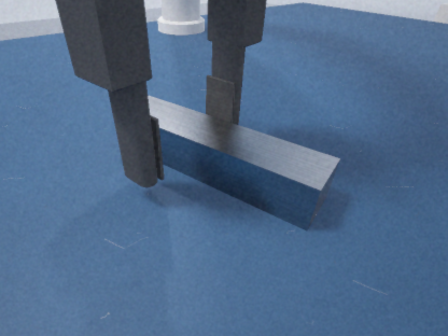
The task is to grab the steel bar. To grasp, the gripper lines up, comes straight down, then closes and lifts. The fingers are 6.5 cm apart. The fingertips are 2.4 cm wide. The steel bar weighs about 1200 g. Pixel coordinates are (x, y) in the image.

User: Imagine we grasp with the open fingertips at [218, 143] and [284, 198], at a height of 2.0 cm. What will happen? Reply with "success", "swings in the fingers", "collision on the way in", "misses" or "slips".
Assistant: collision on the way in
